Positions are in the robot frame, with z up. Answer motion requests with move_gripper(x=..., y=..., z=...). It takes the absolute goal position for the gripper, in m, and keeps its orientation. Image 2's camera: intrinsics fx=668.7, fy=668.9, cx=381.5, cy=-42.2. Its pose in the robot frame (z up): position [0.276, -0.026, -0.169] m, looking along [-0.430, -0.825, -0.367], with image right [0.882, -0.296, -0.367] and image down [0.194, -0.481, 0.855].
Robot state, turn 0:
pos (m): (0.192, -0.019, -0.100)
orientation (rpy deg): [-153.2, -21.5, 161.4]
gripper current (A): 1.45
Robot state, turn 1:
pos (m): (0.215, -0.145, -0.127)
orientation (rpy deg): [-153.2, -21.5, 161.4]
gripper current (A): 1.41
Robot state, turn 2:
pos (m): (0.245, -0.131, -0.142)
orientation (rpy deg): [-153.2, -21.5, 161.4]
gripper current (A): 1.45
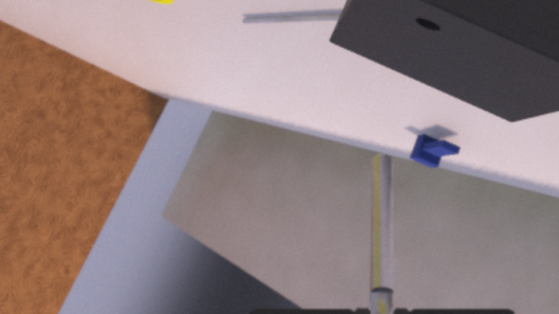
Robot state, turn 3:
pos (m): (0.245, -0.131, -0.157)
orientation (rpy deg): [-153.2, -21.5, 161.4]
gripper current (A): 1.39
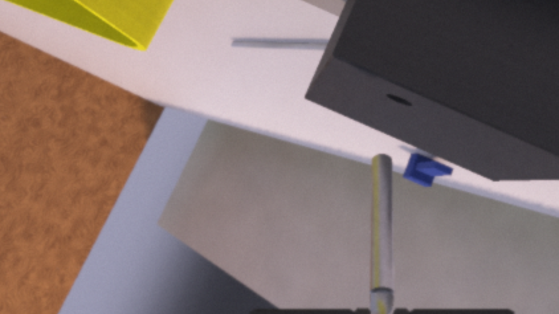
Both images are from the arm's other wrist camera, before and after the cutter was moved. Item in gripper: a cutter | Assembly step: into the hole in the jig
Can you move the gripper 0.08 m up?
move_gripper(x=0.245, y=-0.131, z=-0.077)
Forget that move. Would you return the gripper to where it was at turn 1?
move_gripper(x=0.215, y=-0.145, z=-0.127)
